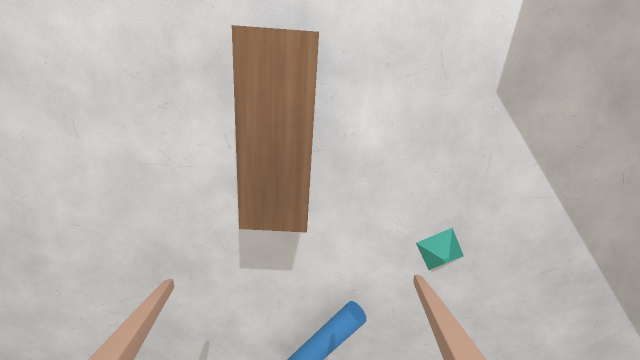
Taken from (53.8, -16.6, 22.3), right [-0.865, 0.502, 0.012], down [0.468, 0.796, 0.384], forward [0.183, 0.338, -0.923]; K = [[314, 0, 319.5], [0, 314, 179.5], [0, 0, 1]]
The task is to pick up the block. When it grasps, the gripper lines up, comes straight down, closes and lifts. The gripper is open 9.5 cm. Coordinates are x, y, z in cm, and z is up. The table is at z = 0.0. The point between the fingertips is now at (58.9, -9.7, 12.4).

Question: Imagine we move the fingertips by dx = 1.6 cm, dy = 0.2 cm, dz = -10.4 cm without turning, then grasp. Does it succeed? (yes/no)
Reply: yes
